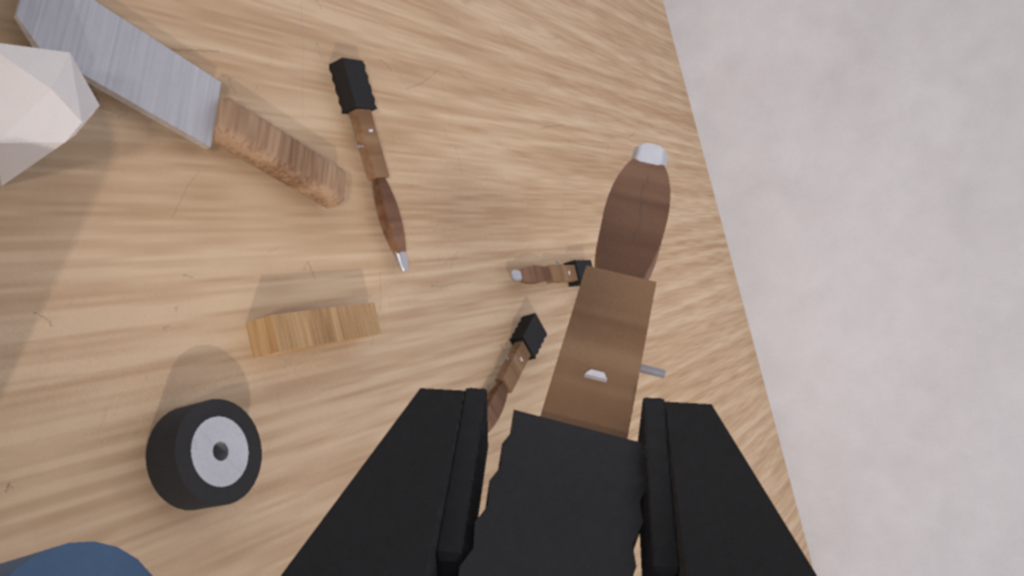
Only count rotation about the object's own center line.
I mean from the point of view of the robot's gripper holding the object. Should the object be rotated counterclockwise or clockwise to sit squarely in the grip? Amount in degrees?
counterclockwise, 6.6°

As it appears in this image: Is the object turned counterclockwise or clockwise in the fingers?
clockwise

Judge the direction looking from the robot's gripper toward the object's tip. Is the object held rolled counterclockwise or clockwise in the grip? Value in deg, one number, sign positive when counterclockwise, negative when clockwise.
-6.6

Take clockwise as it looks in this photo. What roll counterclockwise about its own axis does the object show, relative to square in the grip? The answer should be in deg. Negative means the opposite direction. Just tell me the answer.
-6.6
